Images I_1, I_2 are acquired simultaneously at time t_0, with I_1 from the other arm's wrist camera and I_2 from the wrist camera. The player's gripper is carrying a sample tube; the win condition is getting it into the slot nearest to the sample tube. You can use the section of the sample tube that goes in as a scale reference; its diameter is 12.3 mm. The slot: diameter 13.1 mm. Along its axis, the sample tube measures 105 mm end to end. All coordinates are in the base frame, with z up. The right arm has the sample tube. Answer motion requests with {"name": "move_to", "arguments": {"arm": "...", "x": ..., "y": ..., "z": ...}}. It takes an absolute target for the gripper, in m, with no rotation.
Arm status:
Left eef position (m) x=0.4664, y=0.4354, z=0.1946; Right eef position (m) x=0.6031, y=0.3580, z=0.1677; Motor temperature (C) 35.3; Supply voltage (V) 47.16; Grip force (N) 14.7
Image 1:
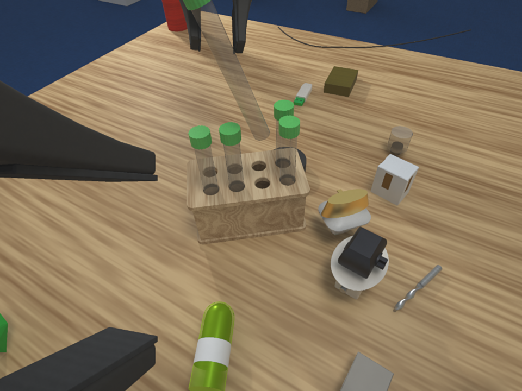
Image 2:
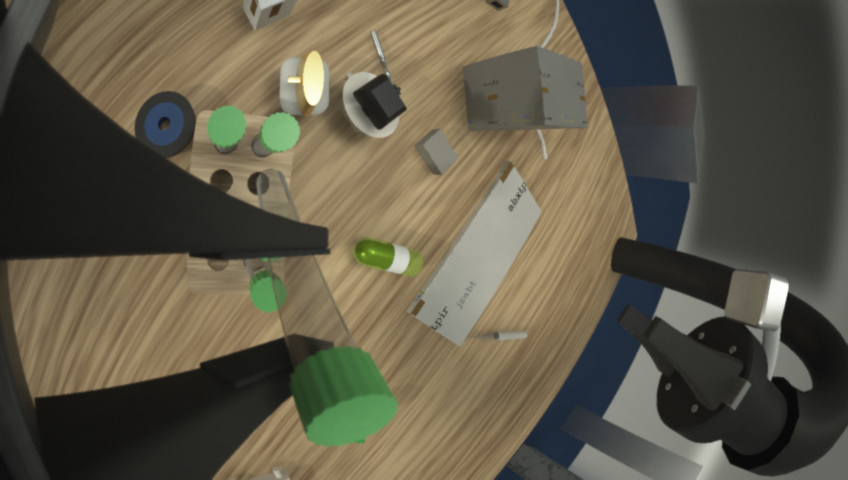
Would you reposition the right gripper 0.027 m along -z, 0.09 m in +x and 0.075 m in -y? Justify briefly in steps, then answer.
Now at x=0.6031, y=0.3580, z=0.1677
Move by x=0.0900, y=-0.0750, z=-0.0270
x: 0.6031 + 0.0900 = 0.6931
y: 0.3580 - 0.0750 = 0.2830
z: 0.1677 - 0.0270 = 0.1407
=> {"name": "move_to", "arguments": {"arm": "right", "x": 0.6931, "y": 0.2830, "z": 0.1407}}
